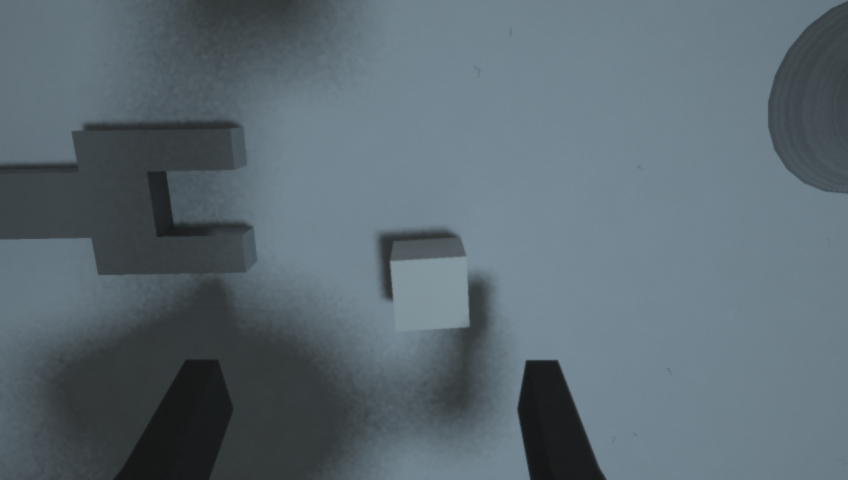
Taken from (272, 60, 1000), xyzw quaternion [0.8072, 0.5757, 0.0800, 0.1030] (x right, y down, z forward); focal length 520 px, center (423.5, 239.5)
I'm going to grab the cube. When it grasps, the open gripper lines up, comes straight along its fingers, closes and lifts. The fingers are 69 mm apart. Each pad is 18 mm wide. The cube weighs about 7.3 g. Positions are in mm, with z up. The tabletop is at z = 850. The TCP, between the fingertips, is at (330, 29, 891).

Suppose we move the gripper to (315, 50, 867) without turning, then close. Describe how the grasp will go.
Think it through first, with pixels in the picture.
Open fingertips: (305, 270) and (562, 271)
Their height above the table: 17 mm
Way in: clear.
The fingers overlap it by 6 mm from their tips.
Width at the pads: 20 mm
Once gripped, the pads press on it head-on.
Weight: about 7.3 g
Center of mass: (429, 282)
The pads can hold that.
Answer: It's held firmly, and lifts cleanly.

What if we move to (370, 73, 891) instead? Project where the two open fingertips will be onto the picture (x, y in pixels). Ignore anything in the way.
(459, 468) and (737, 468)

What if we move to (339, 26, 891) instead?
(229, 421) and (518, 421)

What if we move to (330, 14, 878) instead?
(191, 375) and (456, 375)

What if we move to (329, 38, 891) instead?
(260, 369) and (557, 370)
